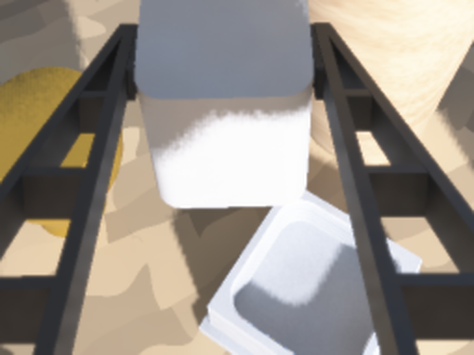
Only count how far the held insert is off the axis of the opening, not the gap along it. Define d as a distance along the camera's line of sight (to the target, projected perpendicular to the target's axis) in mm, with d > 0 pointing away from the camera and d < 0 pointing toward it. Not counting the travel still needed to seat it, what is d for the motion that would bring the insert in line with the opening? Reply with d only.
-16
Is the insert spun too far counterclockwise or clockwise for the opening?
Counterclockwise
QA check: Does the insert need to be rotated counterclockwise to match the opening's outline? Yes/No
No
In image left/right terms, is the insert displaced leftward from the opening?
Yes
